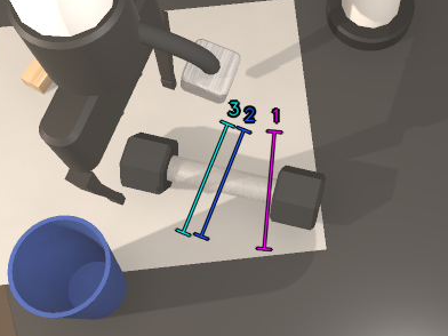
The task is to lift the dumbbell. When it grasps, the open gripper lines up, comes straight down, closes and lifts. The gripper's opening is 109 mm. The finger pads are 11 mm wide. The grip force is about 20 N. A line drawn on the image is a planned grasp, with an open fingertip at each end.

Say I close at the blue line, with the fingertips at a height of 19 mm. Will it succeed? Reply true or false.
true
